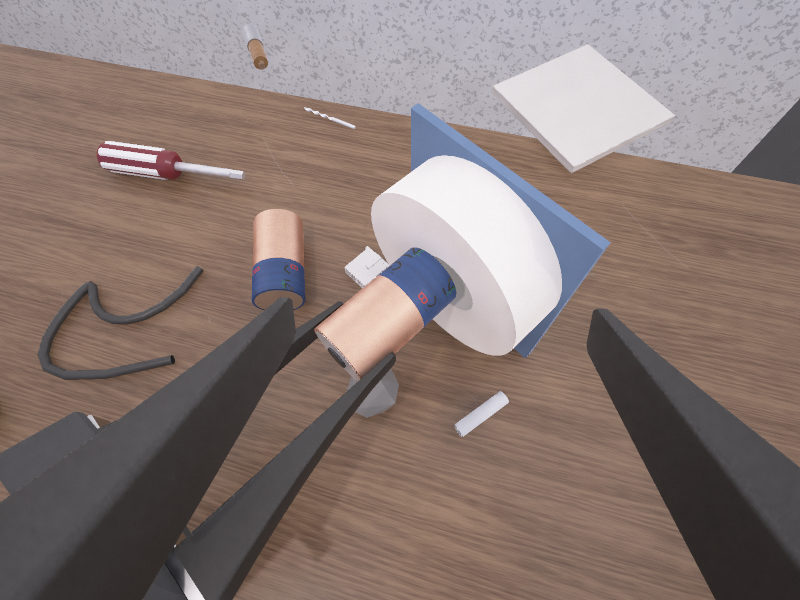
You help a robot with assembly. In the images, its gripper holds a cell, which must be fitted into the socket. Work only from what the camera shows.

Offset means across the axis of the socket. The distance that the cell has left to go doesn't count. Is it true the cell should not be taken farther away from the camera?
Yes
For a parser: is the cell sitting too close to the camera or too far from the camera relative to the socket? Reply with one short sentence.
It is too far from the camera.
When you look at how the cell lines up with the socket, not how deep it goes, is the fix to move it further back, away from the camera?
No
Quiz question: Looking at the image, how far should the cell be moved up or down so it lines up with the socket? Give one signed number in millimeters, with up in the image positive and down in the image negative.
-8.3 mm
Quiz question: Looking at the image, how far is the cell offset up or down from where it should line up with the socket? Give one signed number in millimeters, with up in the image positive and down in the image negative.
+8.3 mm
